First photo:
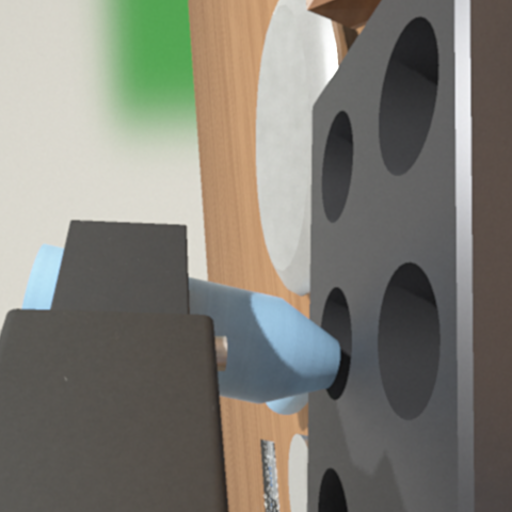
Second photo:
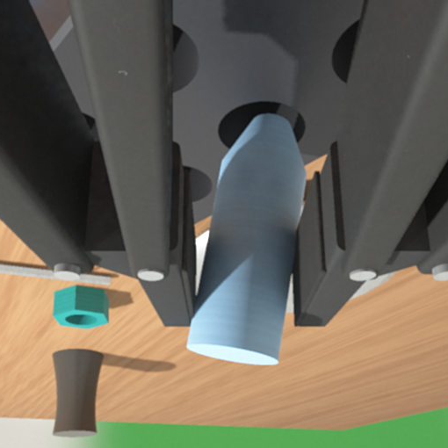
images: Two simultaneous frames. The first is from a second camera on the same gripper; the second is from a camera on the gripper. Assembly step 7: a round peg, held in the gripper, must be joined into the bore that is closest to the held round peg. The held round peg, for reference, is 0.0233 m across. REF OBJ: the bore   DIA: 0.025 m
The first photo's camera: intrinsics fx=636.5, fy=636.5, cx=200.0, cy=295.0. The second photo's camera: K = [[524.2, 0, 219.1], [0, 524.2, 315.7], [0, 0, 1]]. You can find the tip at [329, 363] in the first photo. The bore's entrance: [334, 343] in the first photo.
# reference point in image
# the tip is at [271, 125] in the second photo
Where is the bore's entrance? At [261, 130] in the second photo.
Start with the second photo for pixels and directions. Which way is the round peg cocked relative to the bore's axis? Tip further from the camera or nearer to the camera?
nearer
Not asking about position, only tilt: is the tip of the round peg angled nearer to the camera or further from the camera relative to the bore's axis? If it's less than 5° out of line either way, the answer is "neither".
neither
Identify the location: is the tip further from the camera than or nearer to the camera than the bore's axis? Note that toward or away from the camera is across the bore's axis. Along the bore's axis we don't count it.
nearer
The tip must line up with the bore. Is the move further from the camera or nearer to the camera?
further
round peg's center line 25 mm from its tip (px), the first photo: [219, 339]
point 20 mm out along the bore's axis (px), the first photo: [244, 340]
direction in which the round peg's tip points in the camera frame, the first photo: [0.97, 0.22, 0.12]
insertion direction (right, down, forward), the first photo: [1.00, 0.03, 0.07]
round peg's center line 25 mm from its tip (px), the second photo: [257, 208]
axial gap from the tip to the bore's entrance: 1 mm
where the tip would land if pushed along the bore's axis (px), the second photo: [271, 122]
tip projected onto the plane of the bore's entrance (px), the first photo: [335, 363]
